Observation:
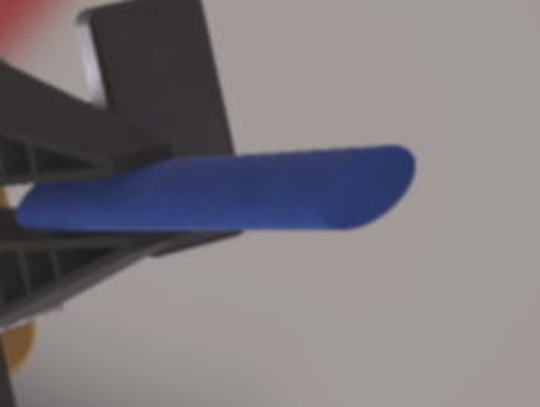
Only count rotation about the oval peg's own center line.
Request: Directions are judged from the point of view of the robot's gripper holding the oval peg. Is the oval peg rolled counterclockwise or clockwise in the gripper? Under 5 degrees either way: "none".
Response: clockwise
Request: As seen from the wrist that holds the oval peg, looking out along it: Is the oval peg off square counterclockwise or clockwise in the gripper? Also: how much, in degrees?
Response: clockwise, 9 degrees
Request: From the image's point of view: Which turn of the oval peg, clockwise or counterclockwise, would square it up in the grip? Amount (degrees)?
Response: clockwise, 9 degrees
